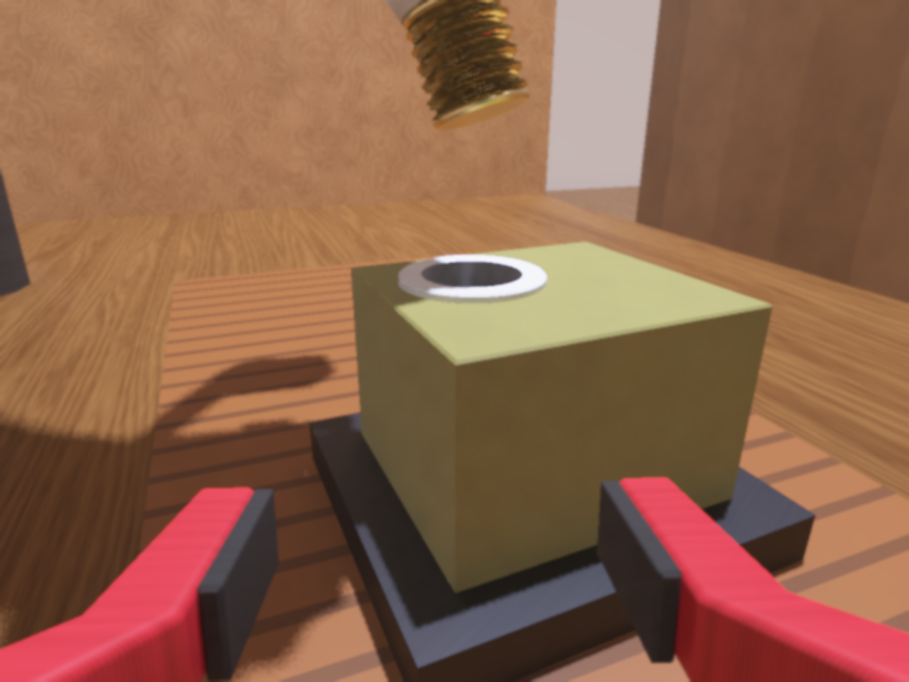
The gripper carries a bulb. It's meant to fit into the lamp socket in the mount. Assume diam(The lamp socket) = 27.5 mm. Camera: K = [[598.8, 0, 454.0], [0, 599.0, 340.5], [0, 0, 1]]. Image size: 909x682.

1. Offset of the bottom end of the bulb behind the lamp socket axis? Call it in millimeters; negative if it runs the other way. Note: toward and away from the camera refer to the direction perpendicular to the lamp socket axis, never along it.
+4.2

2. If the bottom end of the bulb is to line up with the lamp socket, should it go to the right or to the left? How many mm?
2.2 mm left

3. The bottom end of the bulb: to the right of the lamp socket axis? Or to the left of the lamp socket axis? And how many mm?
2.2 mm right

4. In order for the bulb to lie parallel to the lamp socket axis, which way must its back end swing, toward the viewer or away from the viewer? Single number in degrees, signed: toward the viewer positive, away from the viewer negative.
+9.1

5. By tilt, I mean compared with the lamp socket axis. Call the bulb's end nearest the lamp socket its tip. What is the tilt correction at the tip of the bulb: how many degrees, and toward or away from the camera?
9.1° away from the camera

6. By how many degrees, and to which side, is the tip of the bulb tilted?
17.5° to the right

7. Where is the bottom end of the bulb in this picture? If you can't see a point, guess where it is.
[482, 114]

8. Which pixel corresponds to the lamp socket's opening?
[472, 273]

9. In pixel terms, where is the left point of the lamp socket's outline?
[421, 272]

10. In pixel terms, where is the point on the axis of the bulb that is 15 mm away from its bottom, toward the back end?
[465, 53]

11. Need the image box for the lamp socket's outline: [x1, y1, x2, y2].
[421, 260, 522, 287]

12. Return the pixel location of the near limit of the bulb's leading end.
[480, 108]

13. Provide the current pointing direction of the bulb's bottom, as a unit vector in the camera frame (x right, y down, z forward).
[0.30, 0.93, 0.20]

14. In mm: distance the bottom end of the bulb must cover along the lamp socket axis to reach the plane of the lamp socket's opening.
39.9 mm

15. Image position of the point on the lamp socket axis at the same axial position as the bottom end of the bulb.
[473, 115]

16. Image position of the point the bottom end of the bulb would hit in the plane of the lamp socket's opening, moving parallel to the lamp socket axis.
[480, 269]

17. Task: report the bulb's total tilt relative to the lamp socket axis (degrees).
19.7
